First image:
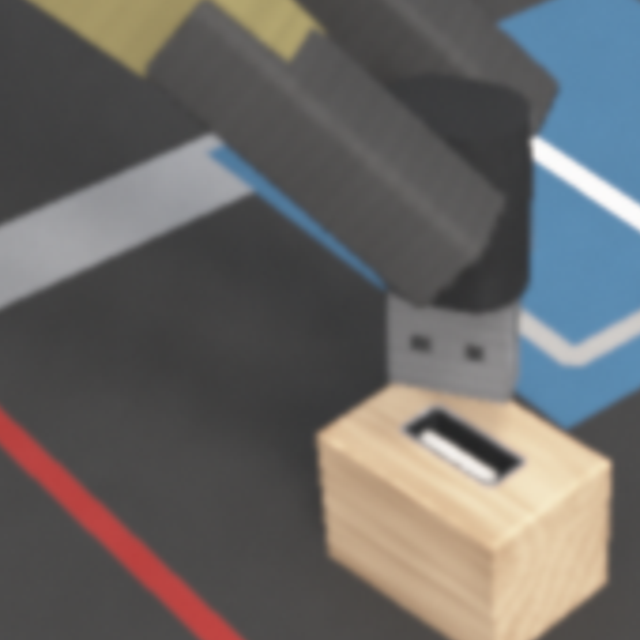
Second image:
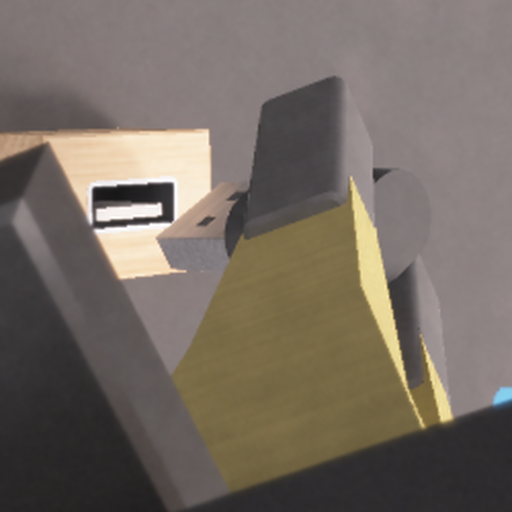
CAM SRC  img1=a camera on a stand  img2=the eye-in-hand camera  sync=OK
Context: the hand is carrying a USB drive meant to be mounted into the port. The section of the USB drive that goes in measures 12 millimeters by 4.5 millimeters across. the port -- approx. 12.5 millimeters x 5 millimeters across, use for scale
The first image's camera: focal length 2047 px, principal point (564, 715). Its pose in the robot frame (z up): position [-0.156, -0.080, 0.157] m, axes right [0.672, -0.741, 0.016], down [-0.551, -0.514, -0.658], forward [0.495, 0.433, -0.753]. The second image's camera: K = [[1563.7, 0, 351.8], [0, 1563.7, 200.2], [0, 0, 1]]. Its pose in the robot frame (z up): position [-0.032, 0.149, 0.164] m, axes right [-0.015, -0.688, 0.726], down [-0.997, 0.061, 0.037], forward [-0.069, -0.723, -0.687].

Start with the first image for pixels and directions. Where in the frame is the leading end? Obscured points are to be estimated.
(453, 382)

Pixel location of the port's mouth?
(463, 445)

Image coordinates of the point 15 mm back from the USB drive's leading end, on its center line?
(454, 252)

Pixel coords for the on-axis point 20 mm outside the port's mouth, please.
(458, 285)

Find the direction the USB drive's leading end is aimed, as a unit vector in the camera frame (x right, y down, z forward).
[-0.04, 0.68, 0.73]

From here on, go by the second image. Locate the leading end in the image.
(196, 225)

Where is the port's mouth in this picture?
(134, 204)

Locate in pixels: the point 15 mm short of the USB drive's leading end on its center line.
(287, 226)

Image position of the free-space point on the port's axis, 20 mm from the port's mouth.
(248, 211)

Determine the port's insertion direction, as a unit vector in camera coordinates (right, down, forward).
[-0.73, -0.04, 0.69]

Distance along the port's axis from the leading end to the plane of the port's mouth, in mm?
10.0 mm

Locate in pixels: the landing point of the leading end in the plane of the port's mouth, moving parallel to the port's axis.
(140, 221)

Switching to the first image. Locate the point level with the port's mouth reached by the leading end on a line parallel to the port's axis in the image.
(456, 459)

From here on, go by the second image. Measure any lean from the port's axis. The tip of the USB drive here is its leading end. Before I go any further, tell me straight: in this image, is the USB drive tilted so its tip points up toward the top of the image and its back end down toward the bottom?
No

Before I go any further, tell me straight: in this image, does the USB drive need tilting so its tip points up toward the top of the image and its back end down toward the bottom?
Yes

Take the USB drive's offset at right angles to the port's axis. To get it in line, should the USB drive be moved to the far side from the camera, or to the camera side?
To the camera side, 1.2 mm.

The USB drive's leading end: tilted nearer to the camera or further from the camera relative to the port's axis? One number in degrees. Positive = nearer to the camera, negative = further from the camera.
0

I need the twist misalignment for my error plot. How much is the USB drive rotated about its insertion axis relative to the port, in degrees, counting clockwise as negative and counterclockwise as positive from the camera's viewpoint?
29°

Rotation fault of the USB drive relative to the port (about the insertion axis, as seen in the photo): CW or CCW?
CCW

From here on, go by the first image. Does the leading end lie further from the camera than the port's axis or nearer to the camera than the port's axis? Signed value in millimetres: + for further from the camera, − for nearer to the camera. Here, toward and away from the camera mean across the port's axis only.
-2.1

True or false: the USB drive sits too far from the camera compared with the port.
False
